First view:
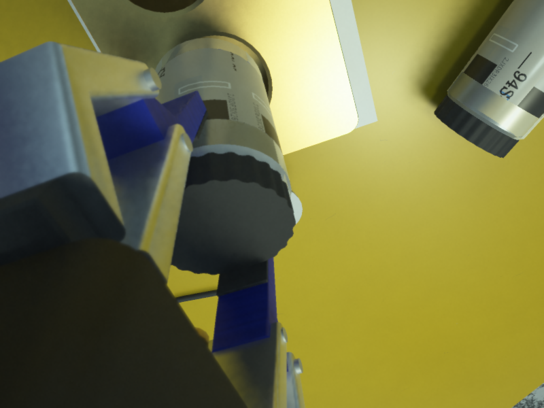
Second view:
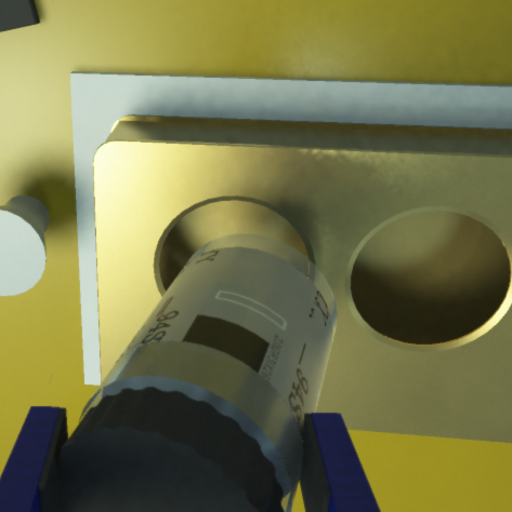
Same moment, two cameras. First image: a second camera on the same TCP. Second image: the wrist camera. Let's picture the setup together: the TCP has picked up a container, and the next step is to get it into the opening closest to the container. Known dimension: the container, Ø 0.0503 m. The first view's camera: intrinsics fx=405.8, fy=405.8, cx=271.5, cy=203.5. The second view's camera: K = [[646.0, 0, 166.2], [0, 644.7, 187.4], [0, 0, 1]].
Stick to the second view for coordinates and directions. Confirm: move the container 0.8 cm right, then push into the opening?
Not yet. That move goes the wrong way. Swing the container's tail end 14.6° right, pivoting on its leading end. Shift the container 0.8 cm left. Then push it straight in.
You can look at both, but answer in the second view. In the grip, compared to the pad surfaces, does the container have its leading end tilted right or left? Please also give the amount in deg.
Right, 19.0°
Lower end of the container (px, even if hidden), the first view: (208, 89)
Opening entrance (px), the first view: (218, 89)
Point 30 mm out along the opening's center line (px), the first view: (214, 111)
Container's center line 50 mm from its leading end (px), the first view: (215, 160)
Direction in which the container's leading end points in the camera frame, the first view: [-0.16, -0.73, 0.67]
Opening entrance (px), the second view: (233, 270)
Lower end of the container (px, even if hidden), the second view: (256, 303)
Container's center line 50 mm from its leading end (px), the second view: (208, 406)
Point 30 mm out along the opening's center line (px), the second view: (231, 317)
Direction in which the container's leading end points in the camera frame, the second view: [0.36, -0.36, 0.86]
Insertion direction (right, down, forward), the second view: [0.11, -0.36, 0.92]
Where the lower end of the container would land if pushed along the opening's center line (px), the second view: (255, 271)
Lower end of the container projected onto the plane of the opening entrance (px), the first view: (212, 75)
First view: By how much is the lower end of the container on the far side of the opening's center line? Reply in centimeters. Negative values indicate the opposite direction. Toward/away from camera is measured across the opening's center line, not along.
-0.6
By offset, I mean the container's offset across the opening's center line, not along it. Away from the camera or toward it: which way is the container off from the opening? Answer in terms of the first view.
toward
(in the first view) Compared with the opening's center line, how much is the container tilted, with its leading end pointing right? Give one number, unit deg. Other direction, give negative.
-9.7
